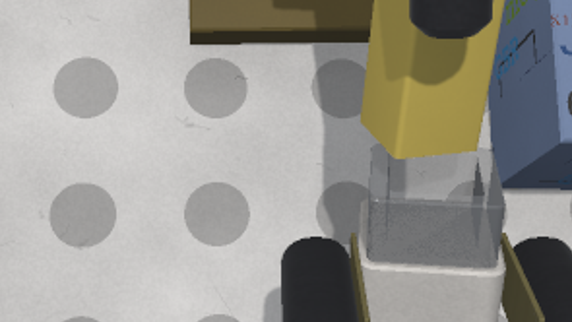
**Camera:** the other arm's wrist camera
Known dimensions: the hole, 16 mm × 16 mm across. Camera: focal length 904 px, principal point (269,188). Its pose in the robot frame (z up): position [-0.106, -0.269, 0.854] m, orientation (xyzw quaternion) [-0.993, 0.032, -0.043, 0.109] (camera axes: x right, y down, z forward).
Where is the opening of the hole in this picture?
(434,172)
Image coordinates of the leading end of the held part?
(417,135)
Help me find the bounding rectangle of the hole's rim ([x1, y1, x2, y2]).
[389, 150, 485, 196]
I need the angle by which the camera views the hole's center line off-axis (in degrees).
62.8
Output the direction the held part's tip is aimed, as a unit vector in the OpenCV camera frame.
[-0.06, 0.87, 0.48]
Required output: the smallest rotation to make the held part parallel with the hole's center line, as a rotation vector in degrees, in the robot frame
[-1, -2, 2]
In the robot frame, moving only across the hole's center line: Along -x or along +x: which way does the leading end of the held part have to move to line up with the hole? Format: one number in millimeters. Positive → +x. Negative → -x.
4
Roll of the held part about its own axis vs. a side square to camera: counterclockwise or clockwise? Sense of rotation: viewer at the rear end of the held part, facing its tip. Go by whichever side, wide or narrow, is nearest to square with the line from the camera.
Counterclockwise
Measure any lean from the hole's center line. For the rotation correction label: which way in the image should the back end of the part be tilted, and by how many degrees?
Left, 3.3°
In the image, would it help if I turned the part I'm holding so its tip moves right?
Yes
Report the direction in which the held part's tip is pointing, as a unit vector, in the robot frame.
[-0.06, -0.74, -0.67]
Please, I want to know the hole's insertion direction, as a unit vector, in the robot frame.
[0.00, -0.75, -0.66]
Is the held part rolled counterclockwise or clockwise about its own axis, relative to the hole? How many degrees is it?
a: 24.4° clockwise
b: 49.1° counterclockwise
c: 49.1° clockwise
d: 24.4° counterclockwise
d
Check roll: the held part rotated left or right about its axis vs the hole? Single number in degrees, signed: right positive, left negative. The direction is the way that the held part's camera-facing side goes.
24.4
